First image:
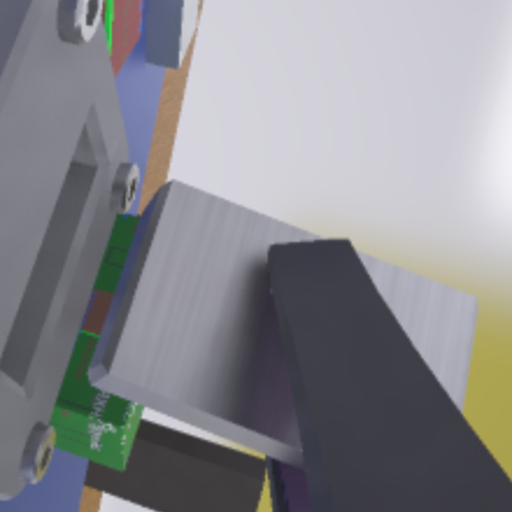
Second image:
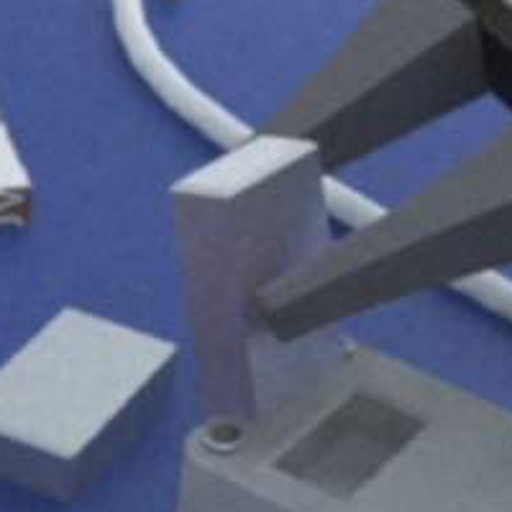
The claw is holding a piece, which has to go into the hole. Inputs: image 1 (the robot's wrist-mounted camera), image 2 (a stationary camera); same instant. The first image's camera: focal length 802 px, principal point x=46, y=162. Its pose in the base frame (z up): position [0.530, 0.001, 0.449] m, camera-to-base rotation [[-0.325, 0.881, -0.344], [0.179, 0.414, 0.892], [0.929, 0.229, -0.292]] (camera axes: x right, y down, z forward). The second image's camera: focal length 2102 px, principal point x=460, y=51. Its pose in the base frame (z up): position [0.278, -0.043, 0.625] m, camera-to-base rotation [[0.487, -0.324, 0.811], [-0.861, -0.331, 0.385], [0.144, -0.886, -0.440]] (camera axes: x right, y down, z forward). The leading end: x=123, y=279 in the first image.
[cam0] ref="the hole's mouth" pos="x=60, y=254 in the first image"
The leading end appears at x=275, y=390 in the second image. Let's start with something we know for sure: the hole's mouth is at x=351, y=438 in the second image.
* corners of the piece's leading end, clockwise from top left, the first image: x=160, y=186, x=101, y=362, x=87, y=373, x=142, y=210
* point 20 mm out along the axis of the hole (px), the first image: x=268, y=313
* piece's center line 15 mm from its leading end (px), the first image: x=250, y=329
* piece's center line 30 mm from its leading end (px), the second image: x=250, y=207
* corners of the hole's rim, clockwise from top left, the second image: x=270, y=460, x=358, y=385, x=429, y=418, x=344, y=497
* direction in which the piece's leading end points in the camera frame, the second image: [0.10, 0.95, 0.29]
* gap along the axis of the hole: 4.4 mm
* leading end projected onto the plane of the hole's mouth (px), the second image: x=272, y=413
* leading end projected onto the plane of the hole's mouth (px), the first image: x=86, y=269
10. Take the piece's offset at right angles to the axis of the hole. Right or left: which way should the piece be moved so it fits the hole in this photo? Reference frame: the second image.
right
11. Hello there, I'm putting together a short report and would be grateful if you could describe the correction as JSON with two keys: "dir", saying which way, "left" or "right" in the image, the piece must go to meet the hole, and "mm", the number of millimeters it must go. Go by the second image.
{"dir": "right", "mm": 12.5}
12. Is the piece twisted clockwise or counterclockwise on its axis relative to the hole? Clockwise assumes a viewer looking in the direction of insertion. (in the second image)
clockwise
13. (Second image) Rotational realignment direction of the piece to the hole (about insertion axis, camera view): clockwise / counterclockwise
counterclockwise
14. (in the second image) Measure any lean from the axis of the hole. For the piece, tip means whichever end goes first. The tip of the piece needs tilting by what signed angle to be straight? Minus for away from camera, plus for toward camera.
-10°
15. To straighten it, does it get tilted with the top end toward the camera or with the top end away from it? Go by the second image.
Top toward
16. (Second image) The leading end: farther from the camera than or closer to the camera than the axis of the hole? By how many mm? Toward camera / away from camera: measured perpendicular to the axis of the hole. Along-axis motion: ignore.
farther, 3.8 mm
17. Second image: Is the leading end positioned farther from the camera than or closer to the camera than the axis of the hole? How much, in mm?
farther, 3.8 mm
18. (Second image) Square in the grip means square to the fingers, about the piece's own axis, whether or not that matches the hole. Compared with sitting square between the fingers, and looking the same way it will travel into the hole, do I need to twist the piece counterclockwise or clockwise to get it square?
clockwise
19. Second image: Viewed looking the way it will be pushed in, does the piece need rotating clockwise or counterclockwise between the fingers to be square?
clockwise
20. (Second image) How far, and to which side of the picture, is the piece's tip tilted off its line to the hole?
14° to the right
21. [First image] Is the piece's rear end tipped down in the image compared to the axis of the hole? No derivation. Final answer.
yes
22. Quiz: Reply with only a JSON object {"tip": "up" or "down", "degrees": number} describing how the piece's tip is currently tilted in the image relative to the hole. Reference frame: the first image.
{"tip": "up", "degrees": 6}
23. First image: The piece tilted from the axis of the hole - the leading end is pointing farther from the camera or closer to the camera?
closer
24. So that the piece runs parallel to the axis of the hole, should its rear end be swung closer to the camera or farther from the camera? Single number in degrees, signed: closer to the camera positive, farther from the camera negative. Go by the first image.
16
